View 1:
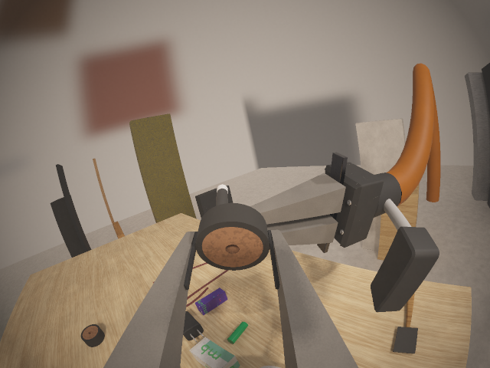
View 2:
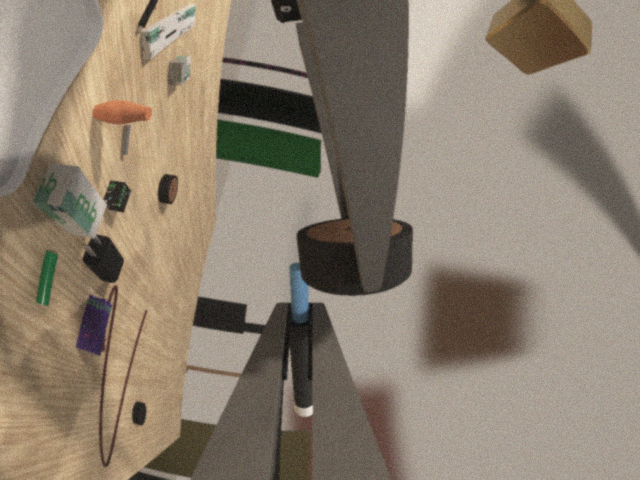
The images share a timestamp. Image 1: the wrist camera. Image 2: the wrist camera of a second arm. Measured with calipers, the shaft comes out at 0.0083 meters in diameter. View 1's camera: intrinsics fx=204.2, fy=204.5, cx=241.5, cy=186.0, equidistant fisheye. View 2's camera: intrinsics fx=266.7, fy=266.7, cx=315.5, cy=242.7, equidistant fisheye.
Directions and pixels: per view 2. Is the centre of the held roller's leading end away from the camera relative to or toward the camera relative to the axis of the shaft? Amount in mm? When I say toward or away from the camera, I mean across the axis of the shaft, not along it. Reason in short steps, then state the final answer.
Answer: View 2: leading end at (356, 270), shaft at (298, 266)
View 1: leading end at (233, 229), shaft at (221, 253)
Let g be the gap along the axis, d the offset away from view 2's camera, and s the offset to the right in view 2
s ≈ 24.5 mm
In view 2 it looks -2.6 mm out along the axis: 0.91 g + 0.41 d - 0.05 s = -2.6
In view 1 it looks 7.7 mm across the axis (right is positive): -1.0 d - 0.06 s = 7.7
Solving: g = 2.6 mm, d = -9.2 mm
Final answer: Toward, 9.2 mm

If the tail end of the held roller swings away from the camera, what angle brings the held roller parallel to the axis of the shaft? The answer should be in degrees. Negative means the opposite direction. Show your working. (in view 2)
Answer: Leading end at (356, 270)
10 mm back along its center line: (355, 247)
If it were straight, that would be at (357, 247)
The difference has a component of 0.6 px away from the camera
At about 0.93 px/mm, that's 0.6 / 0.93 = 0.6 mm
Its tail end leans asin(0.6 / 10) = 3° that way, so its leading end points toward the camera
Final answer: -3

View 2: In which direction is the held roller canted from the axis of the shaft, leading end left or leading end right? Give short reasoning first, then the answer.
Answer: Leading end at (356, 270)
10 mm back along its center line: (355, 247)
If it were straight, that would be at (357, 247)
The difference has a component of 2.4 px left
At about 2.51 px/mm, that's 2.4 / 2.51 = 1.0 mm
Its tail end leans asin(1.0 / 10) = 6° that way, so its leading end points right
Final answer: Right
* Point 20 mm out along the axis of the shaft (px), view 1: (221, 273)
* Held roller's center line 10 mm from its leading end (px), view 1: (232, 240)
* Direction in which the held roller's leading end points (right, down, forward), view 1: [-0.01, -0.52, 0.85]
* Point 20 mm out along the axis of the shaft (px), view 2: (297, 222)
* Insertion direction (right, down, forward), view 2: [0.00, 0.94, 0.34]
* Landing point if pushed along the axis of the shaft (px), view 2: (356, 276)
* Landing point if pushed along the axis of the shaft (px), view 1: (232, 227)
